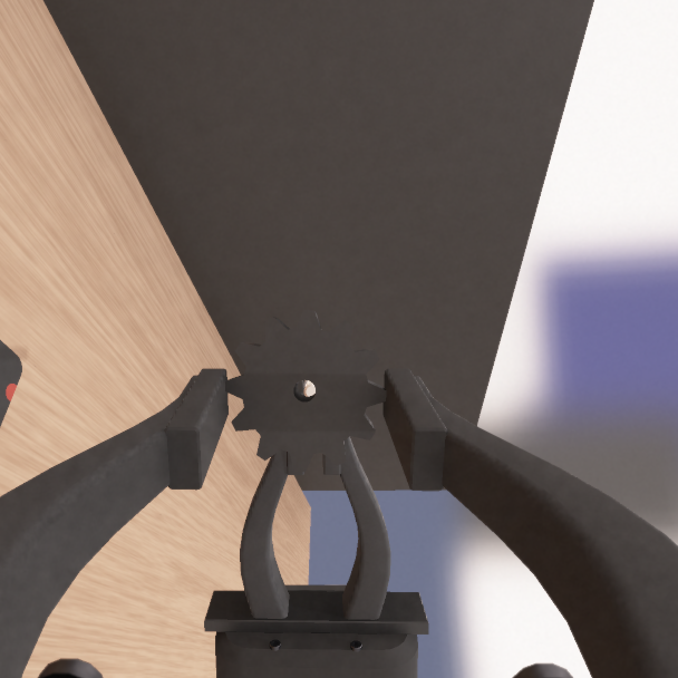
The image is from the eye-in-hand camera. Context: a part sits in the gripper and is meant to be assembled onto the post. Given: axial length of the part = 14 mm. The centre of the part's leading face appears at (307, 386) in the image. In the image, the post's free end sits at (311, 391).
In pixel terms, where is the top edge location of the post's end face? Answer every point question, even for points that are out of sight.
(311, 386)

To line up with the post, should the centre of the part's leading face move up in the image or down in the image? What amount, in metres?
0.004 m down

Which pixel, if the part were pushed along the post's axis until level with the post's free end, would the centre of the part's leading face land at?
(309, 380)

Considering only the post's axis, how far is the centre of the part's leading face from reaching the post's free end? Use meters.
Hard to tell from nearly end-on: about 0.019 to 0.039 m. A side view would help.

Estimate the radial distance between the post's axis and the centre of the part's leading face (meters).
0.004
